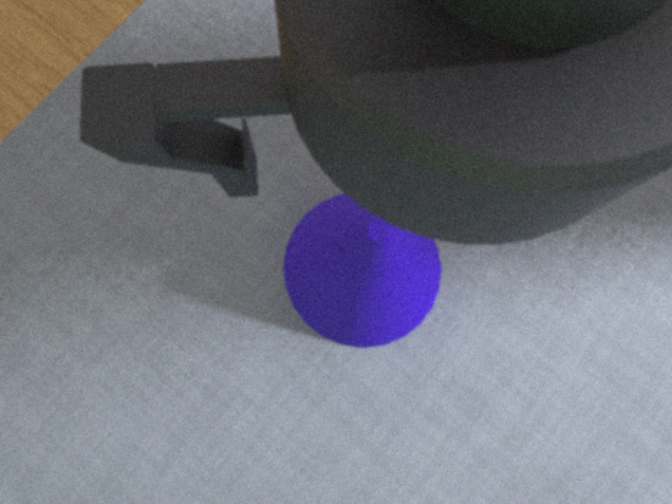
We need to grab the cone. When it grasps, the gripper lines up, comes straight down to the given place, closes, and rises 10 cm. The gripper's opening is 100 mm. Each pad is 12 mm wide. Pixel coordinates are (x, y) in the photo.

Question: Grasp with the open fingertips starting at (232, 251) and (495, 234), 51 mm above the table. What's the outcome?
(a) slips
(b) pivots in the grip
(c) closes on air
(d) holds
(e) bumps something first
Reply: d
